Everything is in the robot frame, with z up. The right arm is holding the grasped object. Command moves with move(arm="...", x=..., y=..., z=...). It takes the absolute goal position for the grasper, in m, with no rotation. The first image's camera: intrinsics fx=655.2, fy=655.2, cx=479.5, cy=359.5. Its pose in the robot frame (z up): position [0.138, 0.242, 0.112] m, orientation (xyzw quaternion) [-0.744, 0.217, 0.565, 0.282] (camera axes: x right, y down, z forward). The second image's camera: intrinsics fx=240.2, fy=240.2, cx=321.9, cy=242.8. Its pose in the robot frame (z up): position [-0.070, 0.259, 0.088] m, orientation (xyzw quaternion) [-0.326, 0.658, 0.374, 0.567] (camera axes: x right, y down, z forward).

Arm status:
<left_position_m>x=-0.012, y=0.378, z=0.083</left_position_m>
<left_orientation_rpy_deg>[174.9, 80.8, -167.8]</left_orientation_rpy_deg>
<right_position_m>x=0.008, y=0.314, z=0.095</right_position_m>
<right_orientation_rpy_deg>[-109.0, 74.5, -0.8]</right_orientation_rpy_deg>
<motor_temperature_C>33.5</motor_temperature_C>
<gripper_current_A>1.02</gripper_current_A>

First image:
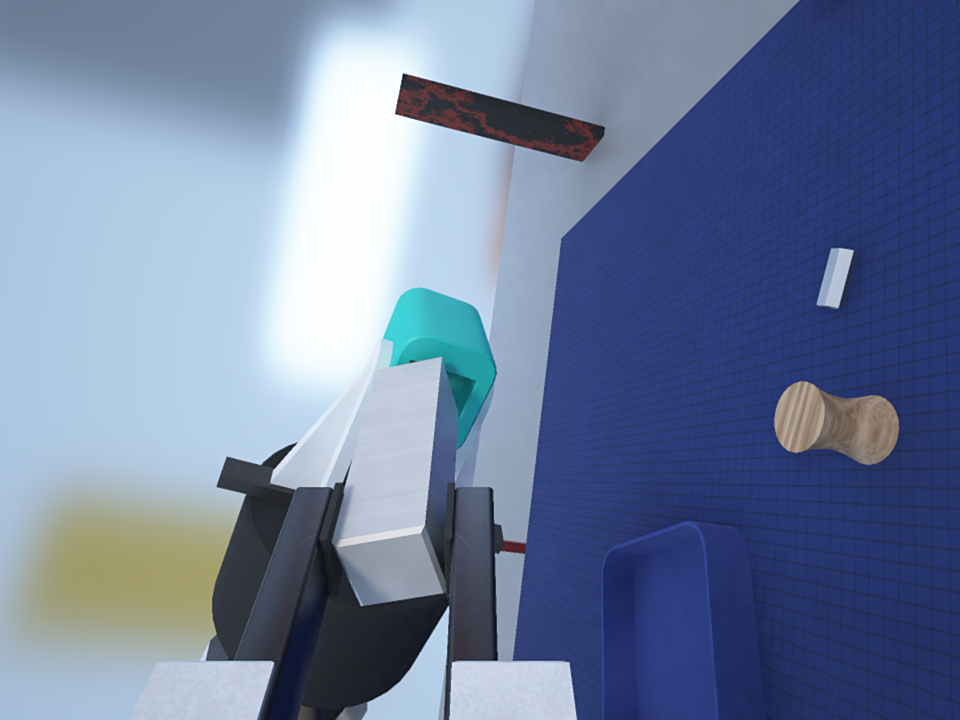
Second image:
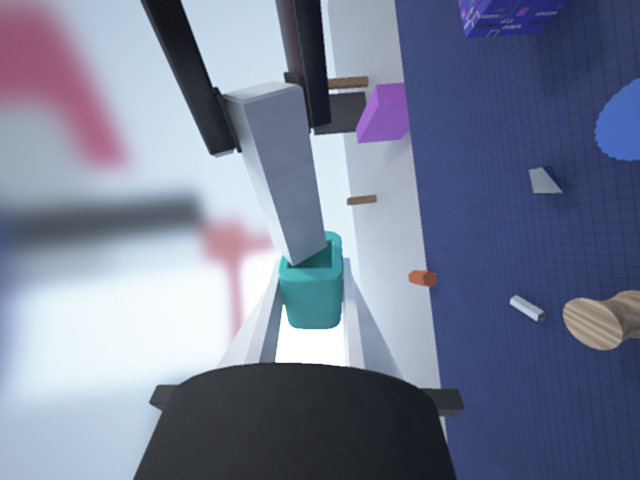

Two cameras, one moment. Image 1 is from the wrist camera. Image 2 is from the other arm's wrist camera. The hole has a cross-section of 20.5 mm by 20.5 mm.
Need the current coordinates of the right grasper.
x=0.008, y=0.314, z=0.095
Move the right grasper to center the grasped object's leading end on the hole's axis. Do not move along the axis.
move(arm="right", x=0.004, y=0.313, z=0.090)
